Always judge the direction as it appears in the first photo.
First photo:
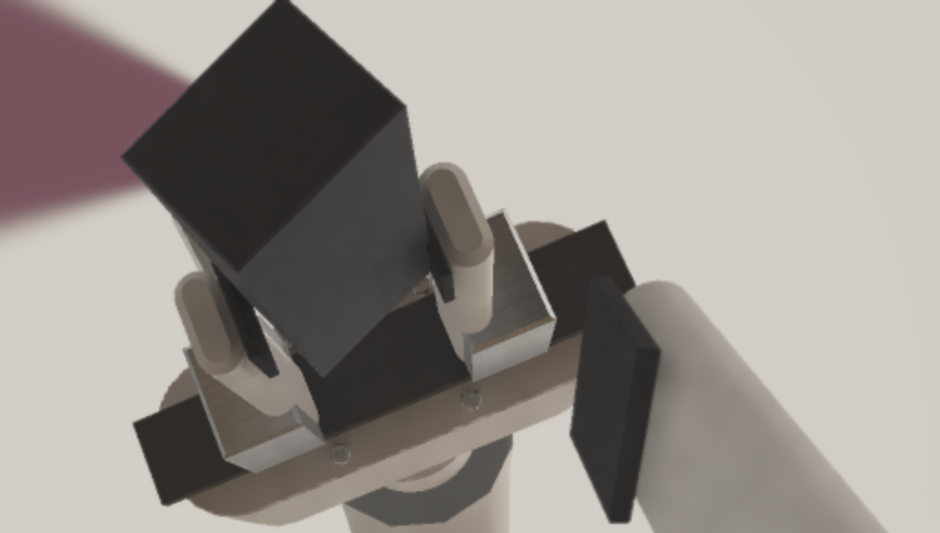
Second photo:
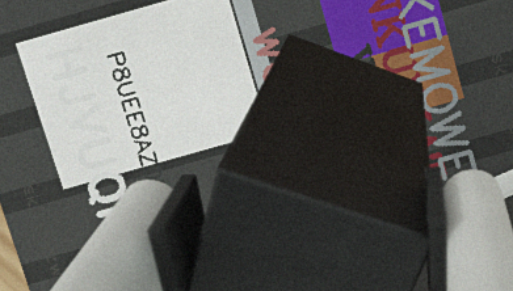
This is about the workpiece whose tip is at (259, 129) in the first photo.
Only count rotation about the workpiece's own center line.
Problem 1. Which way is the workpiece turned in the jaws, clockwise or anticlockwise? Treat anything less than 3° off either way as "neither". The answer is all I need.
anticlockwise
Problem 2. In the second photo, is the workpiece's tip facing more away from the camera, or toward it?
away
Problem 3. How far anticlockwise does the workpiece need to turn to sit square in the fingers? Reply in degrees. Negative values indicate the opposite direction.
-22
